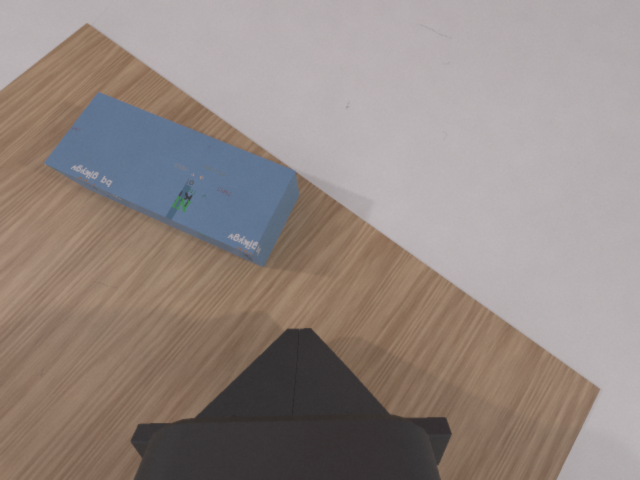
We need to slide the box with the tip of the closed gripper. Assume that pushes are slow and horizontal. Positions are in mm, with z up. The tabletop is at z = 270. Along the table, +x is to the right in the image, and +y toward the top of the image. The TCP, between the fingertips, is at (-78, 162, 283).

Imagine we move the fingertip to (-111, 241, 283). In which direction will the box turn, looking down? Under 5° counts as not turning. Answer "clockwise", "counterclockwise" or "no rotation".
counterclockwise

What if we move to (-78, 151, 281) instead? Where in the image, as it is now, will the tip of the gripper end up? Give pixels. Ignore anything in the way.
(299, 360)

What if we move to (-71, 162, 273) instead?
(315, 333)

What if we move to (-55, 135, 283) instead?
(349, 398)
